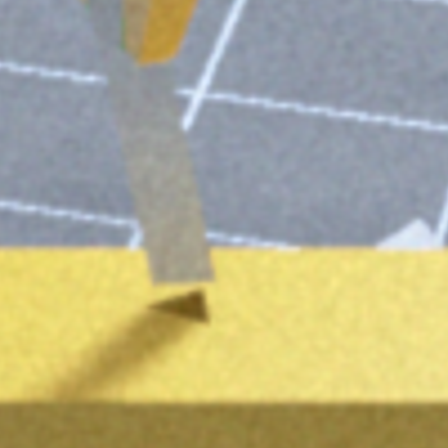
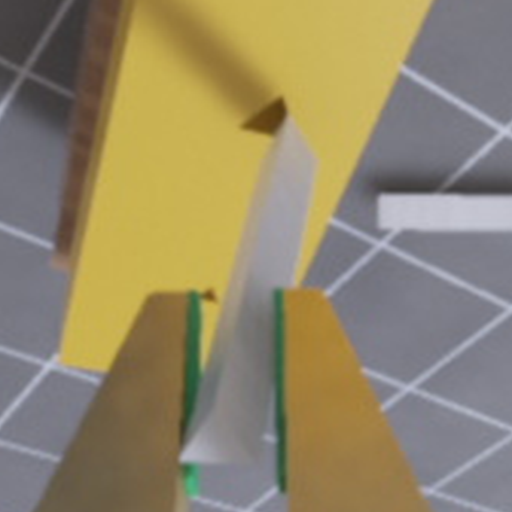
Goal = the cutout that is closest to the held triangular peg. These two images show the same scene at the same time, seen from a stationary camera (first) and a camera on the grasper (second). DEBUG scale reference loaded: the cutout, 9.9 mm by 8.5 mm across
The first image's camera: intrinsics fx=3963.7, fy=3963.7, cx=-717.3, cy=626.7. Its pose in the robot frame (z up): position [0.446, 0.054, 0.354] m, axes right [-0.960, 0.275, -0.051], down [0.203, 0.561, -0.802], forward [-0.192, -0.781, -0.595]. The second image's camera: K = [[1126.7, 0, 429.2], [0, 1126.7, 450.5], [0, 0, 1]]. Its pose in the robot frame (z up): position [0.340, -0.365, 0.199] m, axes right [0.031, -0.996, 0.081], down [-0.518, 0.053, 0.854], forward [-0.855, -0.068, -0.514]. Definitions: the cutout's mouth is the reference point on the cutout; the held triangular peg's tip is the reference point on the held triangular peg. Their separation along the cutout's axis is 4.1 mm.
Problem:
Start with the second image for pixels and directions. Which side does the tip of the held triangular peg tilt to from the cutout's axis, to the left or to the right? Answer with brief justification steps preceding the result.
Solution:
Tip at [288, 144]
50 mm back along its center line: [243, 333]
If it were straight, that would be at [295, 418]
The difference has a component of 49.1 px to the left
At about 8.08 px/mm, that's 49.1 / 8.08 = 6.1 mm
Its tail end leans asin(6.1 / 50) = 7° that way, so its tip points to the right
Final answer: Right
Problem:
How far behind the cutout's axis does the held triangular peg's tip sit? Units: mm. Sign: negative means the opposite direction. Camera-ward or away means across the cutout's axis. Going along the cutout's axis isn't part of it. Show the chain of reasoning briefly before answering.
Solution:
The second image: tip at [288, 144], cutout at [272, 122]
The first image: tip at [186, 270], cutout at [186, 306]
Let g be the gap along the axis, d the offset away from the second image's camera, and s the offset to the right in the second image
s ≈ 2.4 mm
In the second image it looks 3.2 mm out along the axis: 0.68 g + 0.74 d - 0.01 s = 3.2
In the first image it looks -0.5 mm across the axis (right is positive): 0.9 d - 0.43 s = -0.5
Solving: g = 4.1 mm, d = 0.6 mm
Final answer: 0.6
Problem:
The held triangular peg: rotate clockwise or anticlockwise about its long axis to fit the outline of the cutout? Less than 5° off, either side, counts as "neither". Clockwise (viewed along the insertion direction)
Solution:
Clockwise
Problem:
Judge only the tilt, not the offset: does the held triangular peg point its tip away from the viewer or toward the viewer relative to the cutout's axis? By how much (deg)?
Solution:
Away, 17°
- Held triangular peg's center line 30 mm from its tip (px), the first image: [150, 107]
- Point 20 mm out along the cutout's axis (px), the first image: [199, 177]
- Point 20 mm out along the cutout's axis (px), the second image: [273, 219]
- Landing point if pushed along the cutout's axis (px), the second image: [288, 125]
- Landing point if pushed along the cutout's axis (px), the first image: [183, 296]
